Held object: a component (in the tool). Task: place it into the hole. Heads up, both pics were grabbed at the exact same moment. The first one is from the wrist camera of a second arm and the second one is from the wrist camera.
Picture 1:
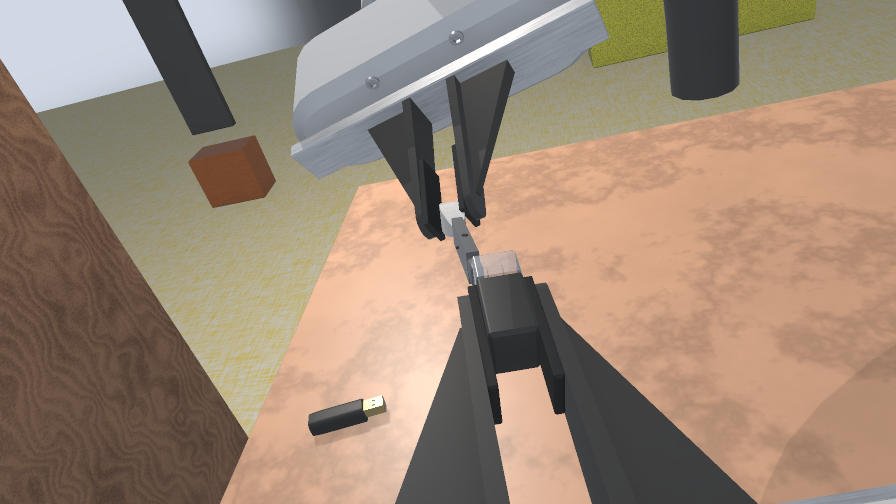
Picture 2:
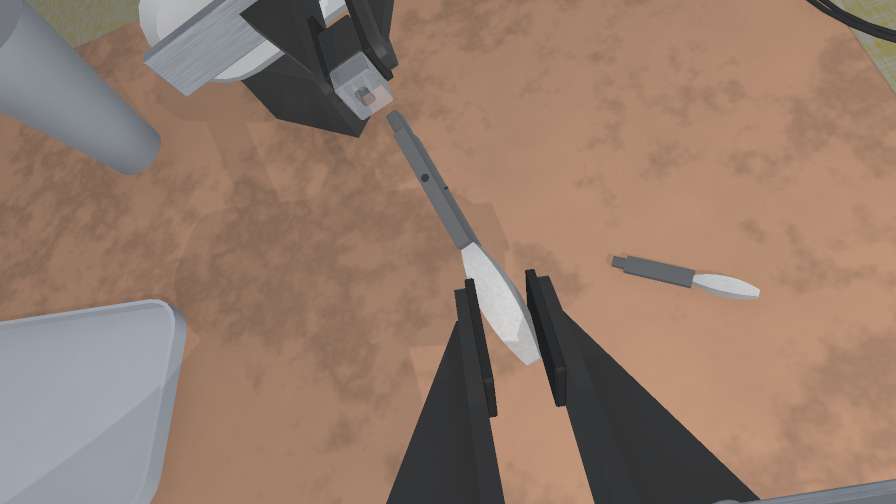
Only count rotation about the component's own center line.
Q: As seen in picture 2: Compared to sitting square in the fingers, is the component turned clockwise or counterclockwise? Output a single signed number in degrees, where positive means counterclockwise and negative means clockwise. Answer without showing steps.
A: 22

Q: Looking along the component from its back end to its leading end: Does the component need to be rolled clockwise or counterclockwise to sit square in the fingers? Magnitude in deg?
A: Clockwise, 22°
